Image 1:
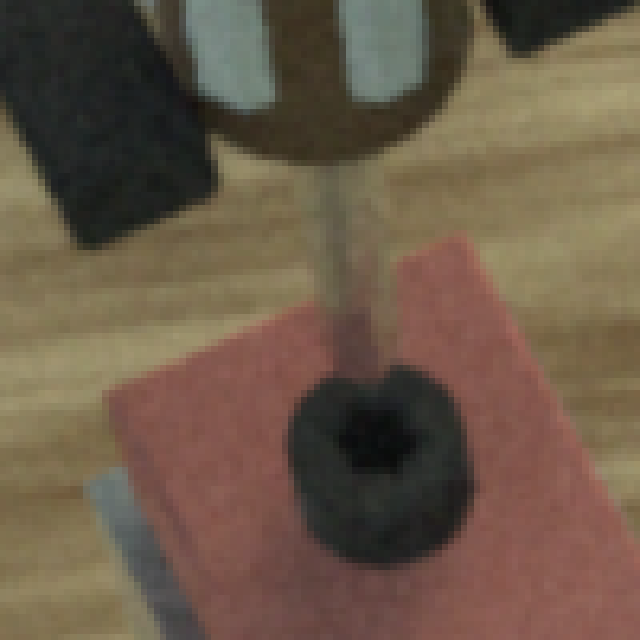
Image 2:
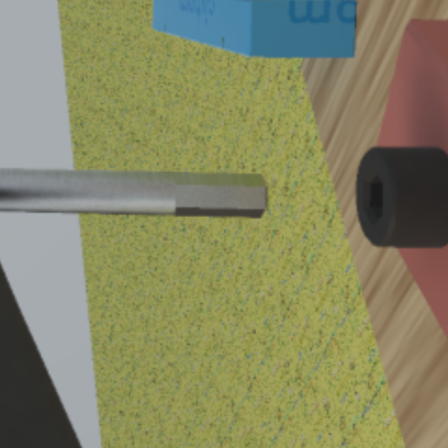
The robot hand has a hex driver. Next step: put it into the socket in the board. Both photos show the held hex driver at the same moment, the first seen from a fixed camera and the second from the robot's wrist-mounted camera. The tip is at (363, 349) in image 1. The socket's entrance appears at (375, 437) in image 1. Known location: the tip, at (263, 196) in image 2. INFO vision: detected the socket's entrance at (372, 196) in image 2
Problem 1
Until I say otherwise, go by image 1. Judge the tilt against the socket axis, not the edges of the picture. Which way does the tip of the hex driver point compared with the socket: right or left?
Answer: Left
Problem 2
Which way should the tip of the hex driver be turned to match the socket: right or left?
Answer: Right
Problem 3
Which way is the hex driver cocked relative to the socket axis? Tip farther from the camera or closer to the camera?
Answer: farther
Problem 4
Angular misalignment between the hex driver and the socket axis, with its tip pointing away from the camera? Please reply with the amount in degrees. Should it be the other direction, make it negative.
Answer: 2.8
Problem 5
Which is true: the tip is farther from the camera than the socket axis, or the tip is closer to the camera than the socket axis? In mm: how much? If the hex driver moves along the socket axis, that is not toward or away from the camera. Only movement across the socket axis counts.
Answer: 0.3 mm closer
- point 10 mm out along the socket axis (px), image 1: (357, 360)
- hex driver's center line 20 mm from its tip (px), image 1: (340, 193)
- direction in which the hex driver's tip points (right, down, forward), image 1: [-0.06, 0.35, 0.94]
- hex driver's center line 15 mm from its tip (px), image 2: (127, 192)
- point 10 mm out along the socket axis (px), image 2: (281, 195)
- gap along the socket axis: 11.8 mm
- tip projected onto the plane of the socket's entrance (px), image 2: (370, 196)
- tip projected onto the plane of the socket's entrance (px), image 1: (383, 440)
